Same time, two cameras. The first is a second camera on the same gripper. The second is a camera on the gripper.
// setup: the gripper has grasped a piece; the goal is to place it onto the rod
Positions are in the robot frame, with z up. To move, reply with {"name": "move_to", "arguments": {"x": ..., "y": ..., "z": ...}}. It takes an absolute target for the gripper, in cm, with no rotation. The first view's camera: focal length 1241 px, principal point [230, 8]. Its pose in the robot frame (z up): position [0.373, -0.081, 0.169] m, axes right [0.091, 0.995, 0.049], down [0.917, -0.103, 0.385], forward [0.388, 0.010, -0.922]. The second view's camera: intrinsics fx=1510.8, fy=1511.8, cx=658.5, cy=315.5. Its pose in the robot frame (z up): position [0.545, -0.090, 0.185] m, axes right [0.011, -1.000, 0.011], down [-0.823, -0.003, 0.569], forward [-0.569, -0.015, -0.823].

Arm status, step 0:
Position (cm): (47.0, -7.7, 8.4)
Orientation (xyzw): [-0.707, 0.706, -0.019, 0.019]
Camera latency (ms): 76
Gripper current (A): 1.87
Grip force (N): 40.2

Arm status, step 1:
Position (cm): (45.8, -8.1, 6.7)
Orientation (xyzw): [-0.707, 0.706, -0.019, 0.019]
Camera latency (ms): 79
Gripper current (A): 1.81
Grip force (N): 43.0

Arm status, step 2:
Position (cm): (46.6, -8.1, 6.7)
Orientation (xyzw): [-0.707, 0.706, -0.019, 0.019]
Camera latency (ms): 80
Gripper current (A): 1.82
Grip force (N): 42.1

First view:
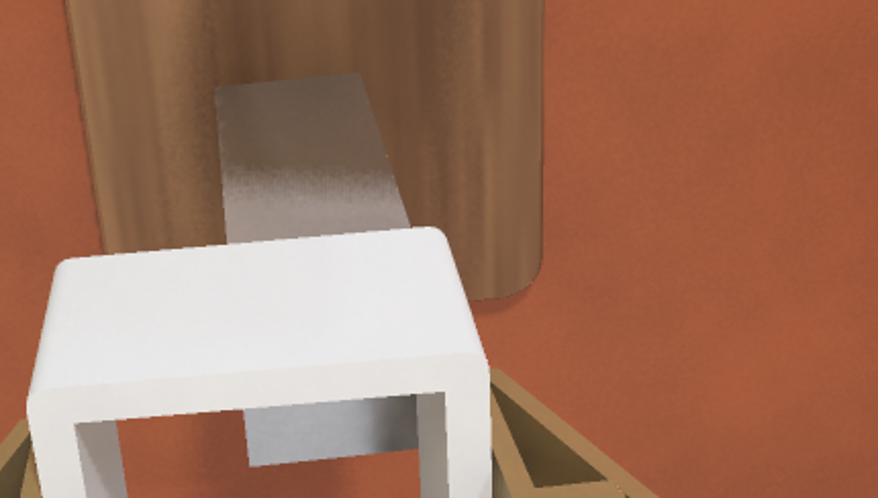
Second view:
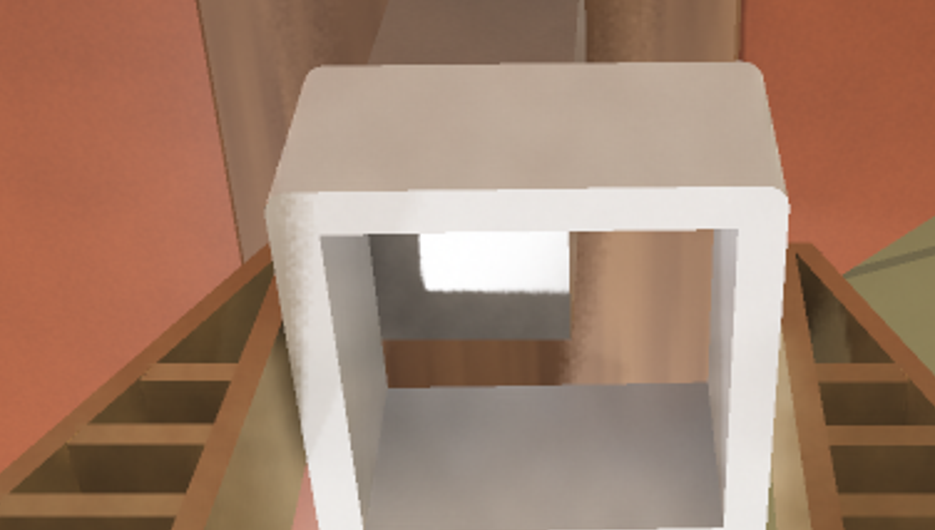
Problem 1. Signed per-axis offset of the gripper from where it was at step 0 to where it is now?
(-0.4, -0.4, -1.7)
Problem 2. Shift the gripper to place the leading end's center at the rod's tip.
{"name": "move_to", "arguments": {"x": 46.5, "y": -7.3, "z": 6.6}}
